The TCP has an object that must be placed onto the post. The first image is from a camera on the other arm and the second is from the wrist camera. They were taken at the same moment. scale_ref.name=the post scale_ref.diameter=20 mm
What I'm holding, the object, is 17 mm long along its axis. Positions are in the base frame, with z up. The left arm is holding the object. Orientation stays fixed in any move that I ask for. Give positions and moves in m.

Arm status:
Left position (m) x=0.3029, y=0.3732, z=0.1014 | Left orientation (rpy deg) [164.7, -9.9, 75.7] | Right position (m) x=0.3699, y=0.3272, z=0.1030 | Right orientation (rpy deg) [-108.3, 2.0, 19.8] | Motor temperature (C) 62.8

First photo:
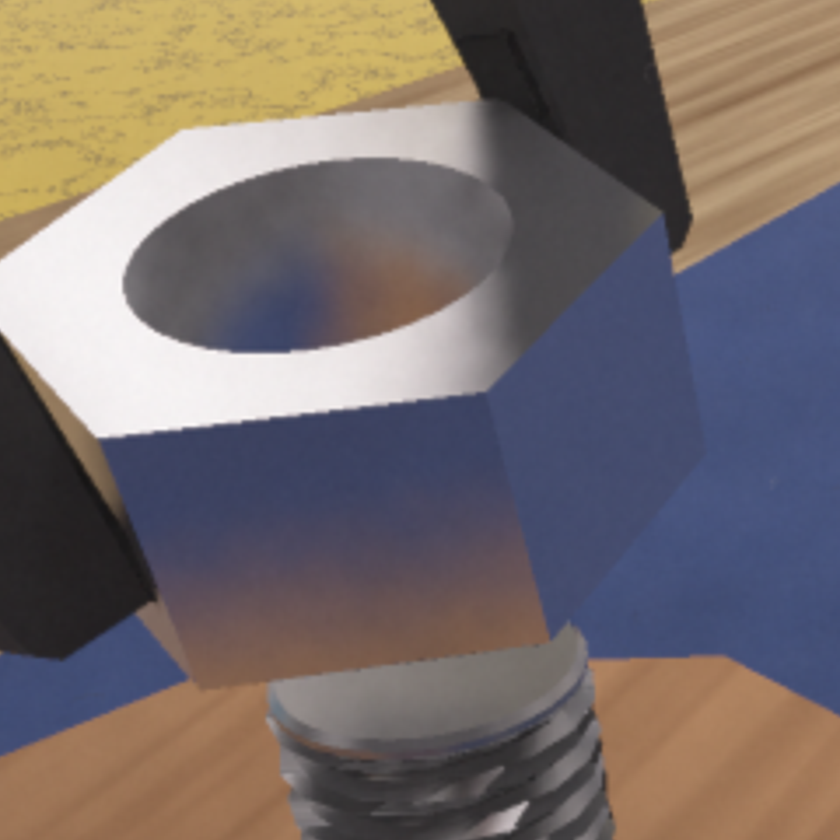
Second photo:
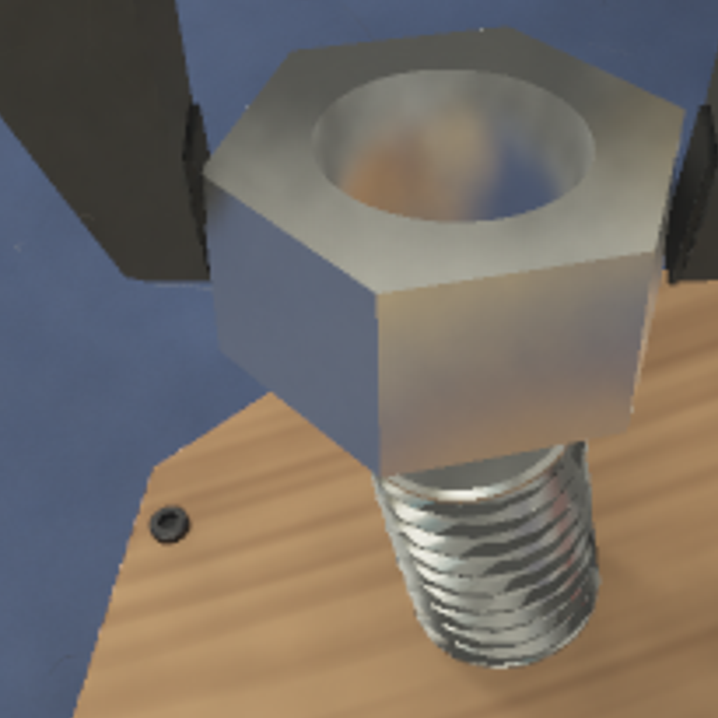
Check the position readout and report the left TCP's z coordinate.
0.1014
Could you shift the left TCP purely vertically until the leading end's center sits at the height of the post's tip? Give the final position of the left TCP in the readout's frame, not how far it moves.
x=0.3029, y=0.3732, z=0.0900
